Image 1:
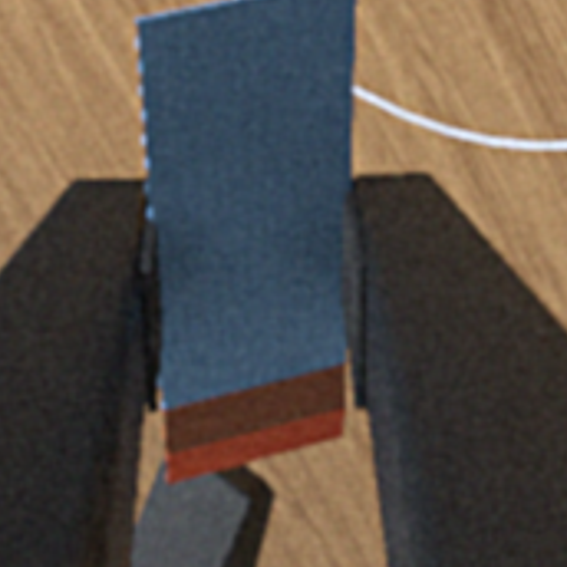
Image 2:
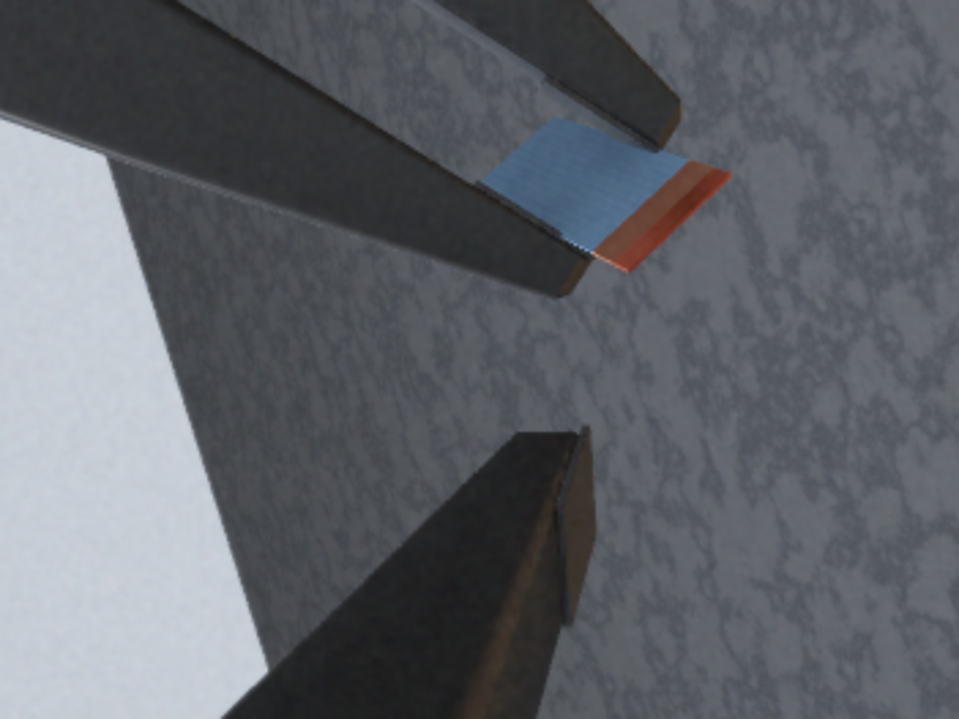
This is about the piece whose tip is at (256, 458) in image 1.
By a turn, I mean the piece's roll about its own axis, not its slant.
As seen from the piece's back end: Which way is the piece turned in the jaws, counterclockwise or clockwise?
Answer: counterclockwise
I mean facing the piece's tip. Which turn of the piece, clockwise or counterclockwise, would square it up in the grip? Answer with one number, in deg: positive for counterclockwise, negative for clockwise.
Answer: 16
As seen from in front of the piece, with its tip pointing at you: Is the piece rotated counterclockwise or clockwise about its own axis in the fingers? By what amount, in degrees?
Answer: clockwise, 16°
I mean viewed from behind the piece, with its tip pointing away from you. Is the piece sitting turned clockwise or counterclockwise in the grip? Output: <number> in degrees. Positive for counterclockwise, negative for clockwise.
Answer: 16
